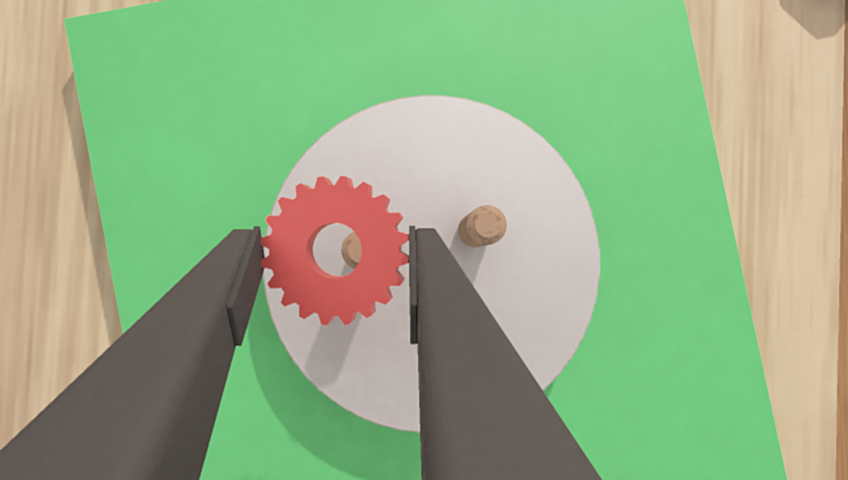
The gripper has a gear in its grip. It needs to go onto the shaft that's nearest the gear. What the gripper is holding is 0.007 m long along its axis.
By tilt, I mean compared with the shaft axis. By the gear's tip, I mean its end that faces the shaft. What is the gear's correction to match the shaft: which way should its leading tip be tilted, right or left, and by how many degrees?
Left, 4 degrees

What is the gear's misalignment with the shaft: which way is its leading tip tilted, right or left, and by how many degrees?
Right, 4 degrees

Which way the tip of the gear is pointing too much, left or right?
It points too much to the right.

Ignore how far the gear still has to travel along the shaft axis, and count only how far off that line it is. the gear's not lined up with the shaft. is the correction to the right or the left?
to the right

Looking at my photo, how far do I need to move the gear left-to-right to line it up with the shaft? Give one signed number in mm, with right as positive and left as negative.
+3.2 mm

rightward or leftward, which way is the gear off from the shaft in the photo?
leftward
